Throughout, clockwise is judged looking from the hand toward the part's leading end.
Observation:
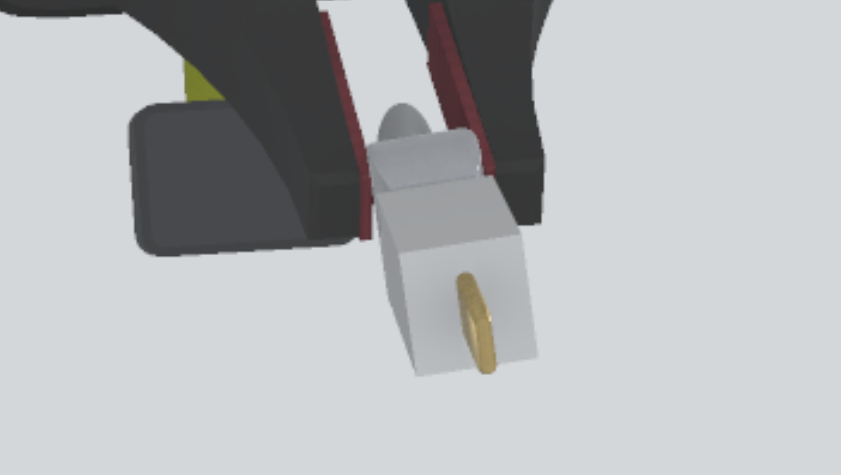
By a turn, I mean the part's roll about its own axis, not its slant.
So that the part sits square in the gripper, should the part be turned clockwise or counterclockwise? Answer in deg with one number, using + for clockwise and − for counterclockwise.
-6
